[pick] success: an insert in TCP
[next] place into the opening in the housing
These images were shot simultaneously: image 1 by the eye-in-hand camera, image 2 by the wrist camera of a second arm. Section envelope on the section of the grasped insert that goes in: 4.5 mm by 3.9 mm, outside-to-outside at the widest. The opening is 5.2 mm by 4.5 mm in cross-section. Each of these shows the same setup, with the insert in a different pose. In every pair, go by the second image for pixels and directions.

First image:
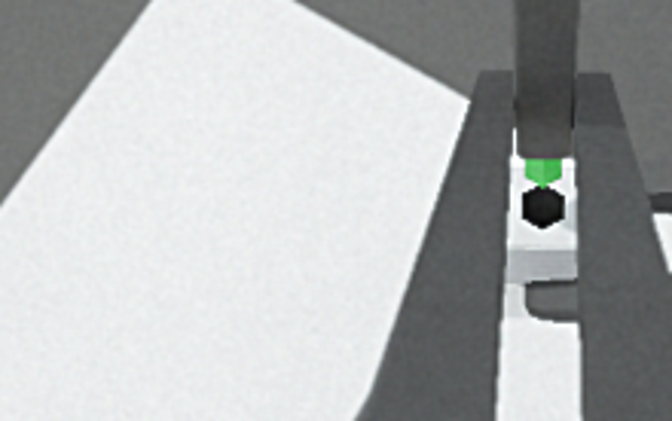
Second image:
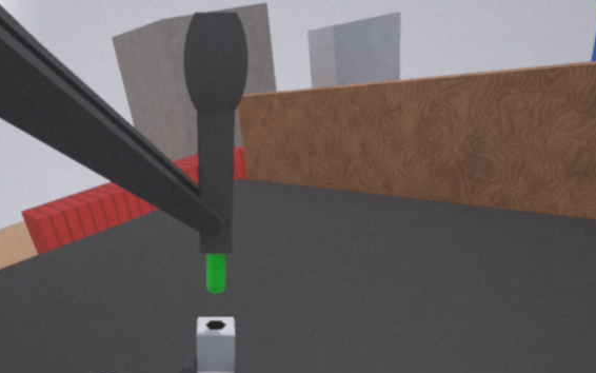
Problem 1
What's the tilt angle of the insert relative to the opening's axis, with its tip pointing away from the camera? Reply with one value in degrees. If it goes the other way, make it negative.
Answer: 0
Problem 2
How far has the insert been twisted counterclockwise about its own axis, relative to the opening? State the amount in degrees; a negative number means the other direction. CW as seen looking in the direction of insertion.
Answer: 0

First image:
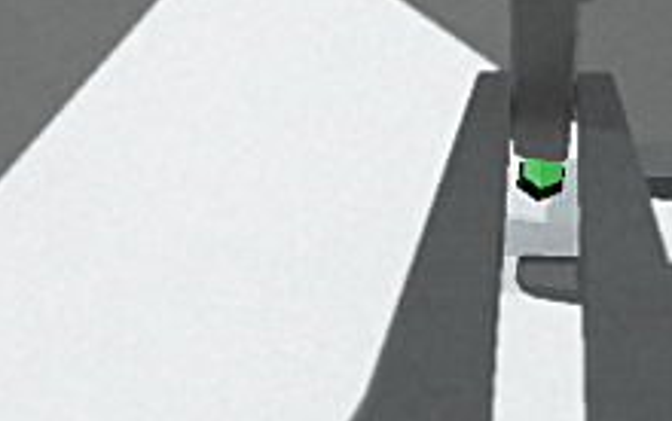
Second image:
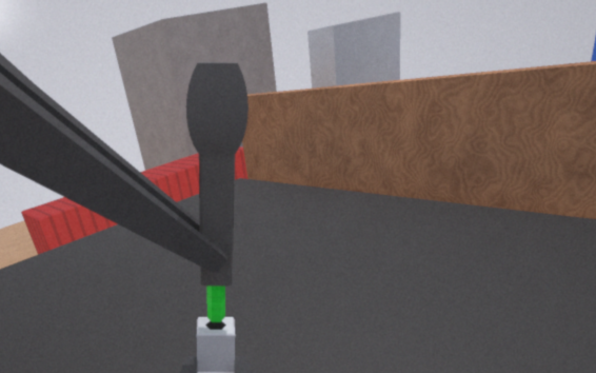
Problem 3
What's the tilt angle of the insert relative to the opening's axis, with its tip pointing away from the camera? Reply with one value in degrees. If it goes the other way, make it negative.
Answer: 0
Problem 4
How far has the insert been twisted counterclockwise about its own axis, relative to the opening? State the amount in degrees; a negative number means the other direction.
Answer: 0

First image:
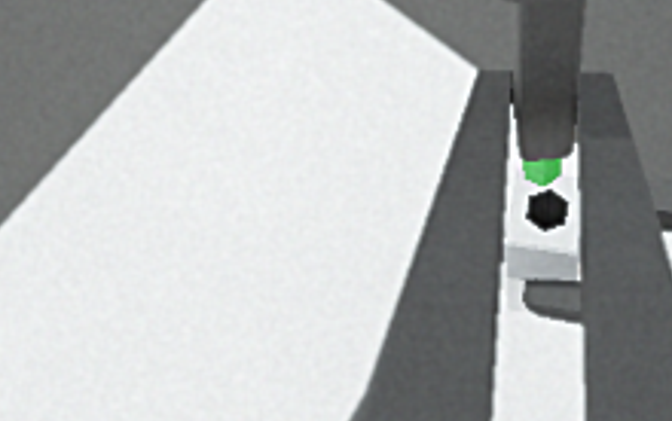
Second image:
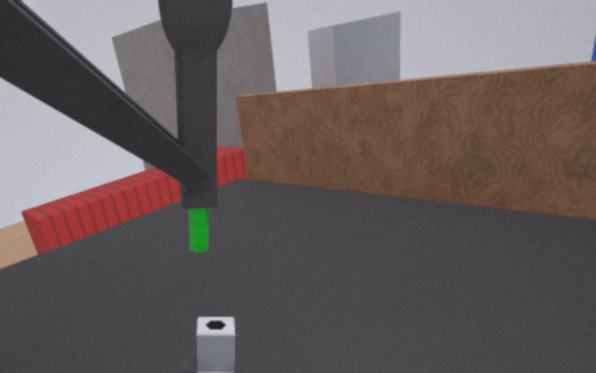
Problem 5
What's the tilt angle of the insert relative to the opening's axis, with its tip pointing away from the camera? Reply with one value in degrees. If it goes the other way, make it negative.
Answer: 0
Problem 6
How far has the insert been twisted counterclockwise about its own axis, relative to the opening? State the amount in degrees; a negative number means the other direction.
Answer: 15

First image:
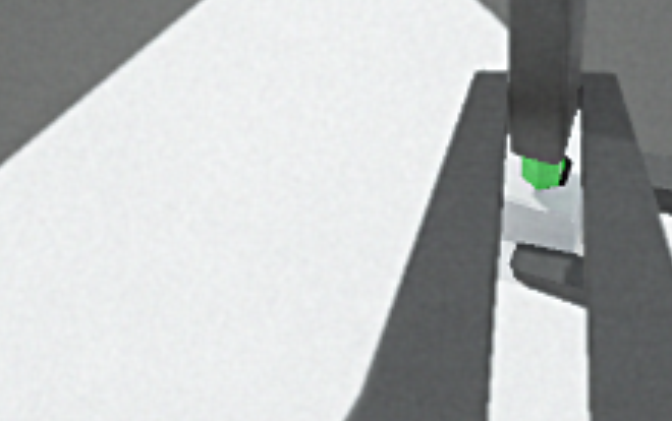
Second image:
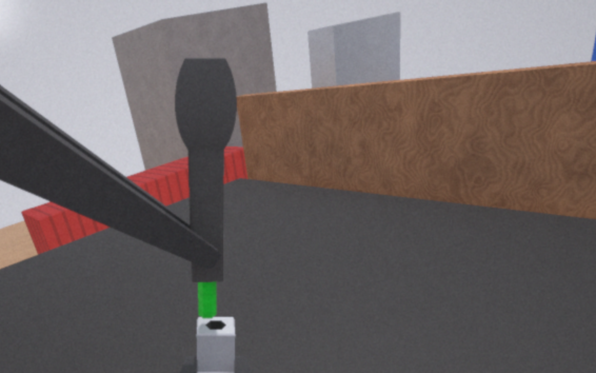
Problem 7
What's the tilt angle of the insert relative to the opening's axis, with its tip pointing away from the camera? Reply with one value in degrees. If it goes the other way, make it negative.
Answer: 0
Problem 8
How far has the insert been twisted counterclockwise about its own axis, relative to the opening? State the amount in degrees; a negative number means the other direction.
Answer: 2

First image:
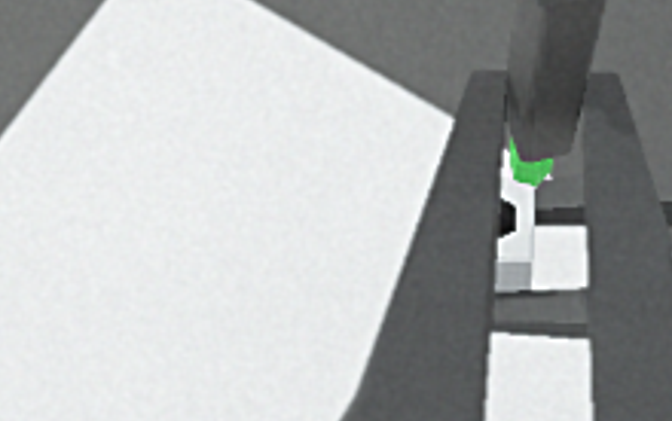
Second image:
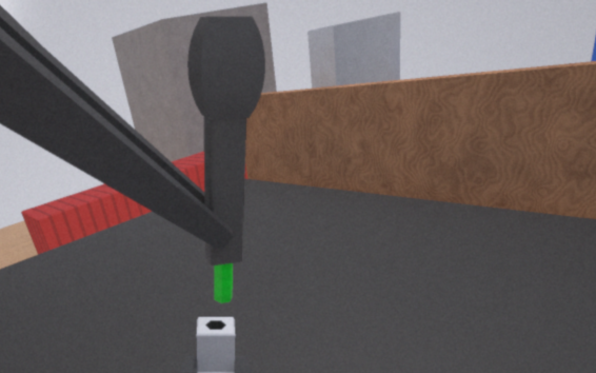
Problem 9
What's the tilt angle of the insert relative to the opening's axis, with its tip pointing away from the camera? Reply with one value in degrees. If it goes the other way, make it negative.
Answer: 2
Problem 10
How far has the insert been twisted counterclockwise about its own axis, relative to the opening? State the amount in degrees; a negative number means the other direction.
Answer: 17
